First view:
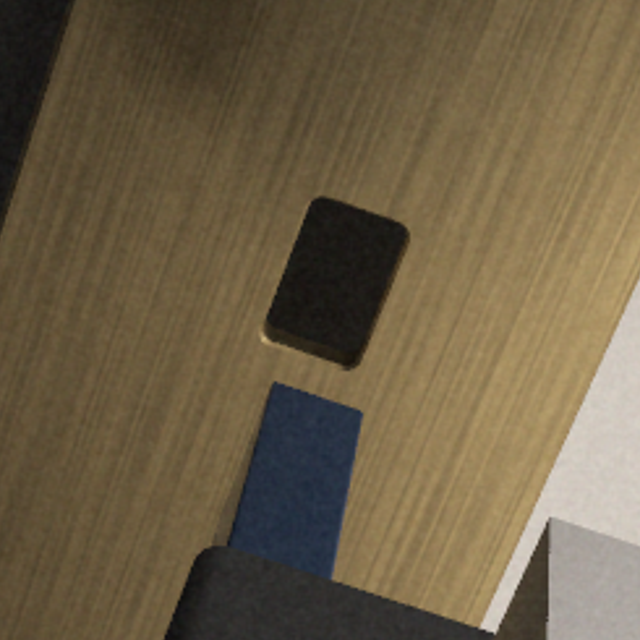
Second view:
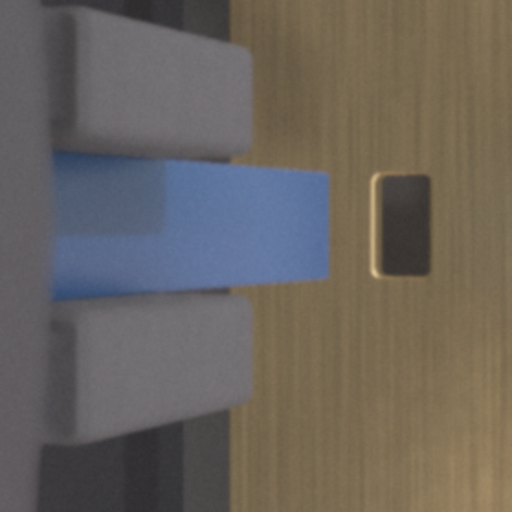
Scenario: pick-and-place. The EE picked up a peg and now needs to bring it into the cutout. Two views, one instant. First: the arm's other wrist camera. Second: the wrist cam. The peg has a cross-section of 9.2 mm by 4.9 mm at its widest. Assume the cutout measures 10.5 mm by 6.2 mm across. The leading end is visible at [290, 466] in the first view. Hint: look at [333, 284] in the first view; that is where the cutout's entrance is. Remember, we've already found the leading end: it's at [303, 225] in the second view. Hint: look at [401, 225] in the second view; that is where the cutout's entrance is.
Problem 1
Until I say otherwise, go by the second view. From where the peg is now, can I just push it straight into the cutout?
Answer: Yes. It's lined up and straight, so push it straight in.
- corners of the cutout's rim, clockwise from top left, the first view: [313, 194], [410, 229], [353, 371], [258, 338]
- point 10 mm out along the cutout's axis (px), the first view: [314, 365]
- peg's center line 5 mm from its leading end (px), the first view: [277, 521]
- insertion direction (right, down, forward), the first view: [0.00, -0.38, 0.92]
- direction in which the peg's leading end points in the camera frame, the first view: [0.00, -0.38, 0.92]
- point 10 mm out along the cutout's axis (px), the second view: [358, 225]
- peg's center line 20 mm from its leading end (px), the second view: [170, 225]
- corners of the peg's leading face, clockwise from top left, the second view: [278, 173], [329, 172], [329, 279], [278, 278]
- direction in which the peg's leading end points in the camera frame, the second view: [0.30, 0.00, 0.96]
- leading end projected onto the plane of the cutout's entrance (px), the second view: [401, 225]
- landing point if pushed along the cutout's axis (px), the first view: [333, 284]
